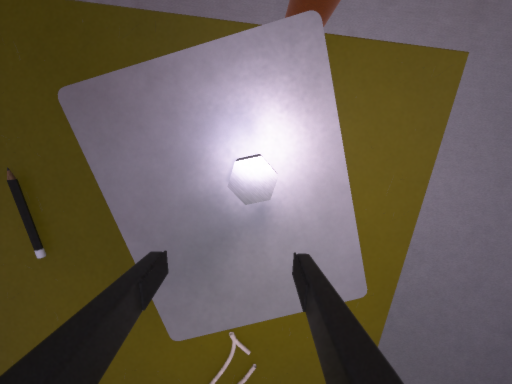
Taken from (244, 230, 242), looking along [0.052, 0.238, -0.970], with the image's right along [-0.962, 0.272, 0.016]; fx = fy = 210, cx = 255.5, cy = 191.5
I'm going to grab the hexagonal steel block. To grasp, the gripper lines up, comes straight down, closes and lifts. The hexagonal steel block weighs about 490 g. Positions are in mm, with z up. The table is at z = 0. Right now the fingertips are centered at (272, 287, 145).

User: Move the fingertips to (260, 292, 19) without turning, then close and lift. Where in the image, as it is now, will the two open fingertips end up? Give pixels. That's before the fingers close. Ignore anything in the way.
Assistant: (224, 198) and (283, 200)

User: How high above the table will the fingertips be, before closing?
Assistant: 19 mm

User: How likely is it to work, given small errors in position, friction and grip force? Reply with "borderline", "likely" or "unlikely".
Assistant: borderline
